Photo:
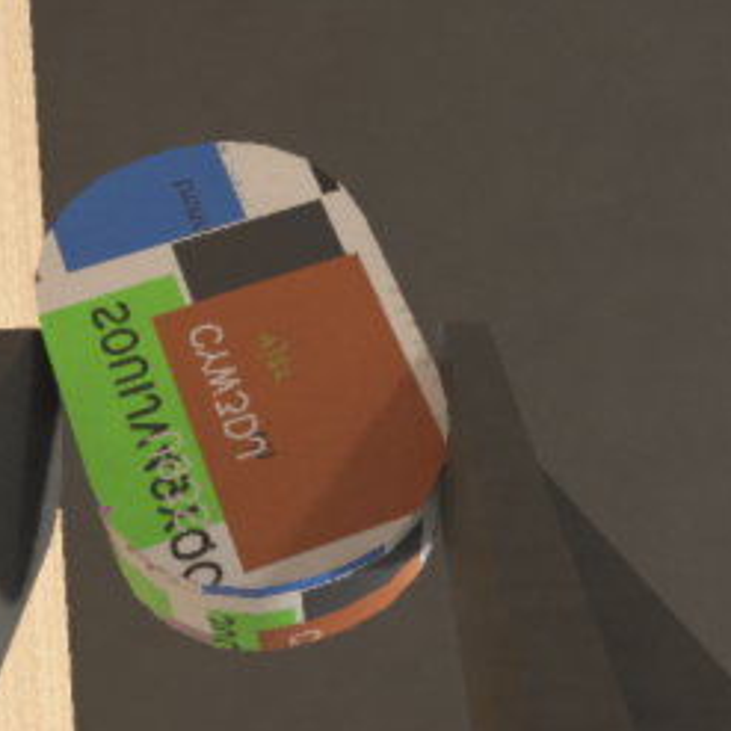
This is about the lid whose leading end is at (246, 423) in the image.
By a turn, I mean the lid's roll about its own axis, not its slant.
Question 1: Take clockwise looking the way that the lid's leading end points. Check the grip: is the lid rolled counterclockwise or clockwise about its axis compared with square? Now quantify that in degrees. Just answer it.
counterclockwise, 20°

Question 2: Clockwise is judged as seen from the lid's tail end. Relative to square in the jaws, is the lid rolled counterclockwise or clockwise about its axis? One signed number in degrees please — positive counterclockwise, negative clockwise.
20
